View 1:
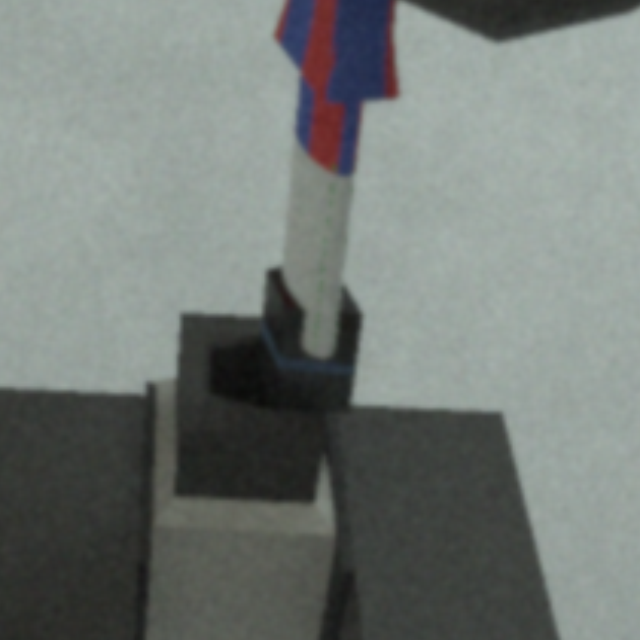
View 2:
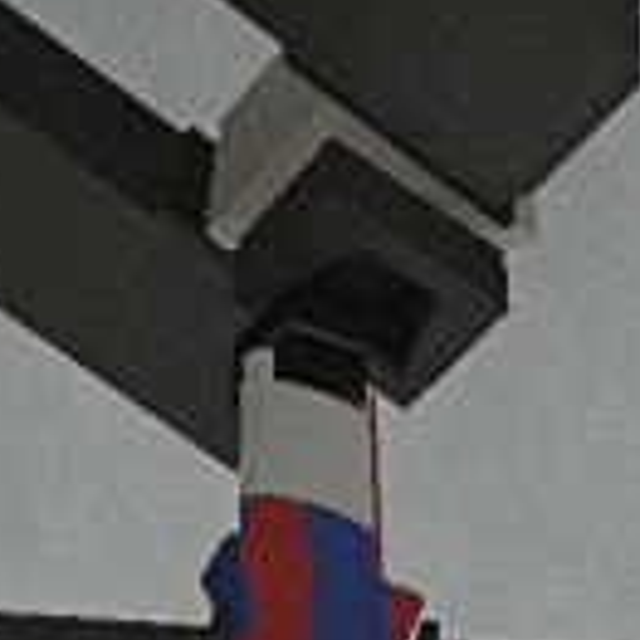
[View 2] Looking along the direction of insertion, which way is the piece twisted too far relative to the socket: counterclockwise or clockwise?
counterclockwise

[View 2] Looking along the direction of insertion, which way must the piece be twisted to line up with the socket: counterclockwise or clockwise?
clockwise

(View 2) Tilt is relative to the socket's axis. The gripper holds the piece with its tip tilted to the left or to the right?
The tip is tilted to the left.

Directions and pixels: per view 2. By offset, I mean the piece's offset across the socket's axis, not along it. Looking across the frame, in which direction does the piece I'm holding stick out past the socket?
To the left.

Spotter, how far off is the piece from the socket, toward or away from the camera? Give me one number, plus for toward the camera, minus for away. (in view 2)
-1.7 mm

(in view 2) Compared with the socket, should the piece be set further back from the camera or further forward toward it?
Further forward
